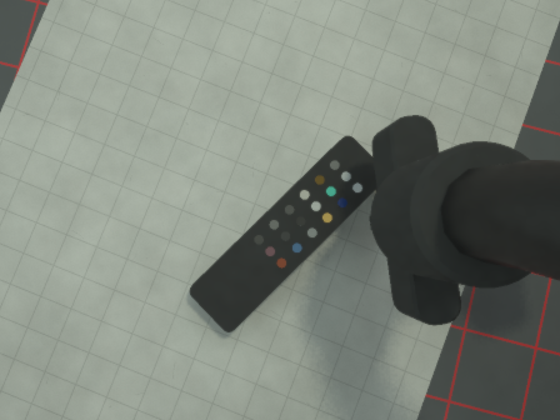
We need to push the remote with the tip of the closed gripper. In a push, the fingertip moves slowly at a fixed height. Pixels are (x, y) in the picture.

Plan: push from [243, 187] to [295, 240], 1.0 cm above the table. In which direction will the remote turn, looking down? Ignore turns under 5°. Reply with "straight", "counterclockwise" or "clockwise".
straight
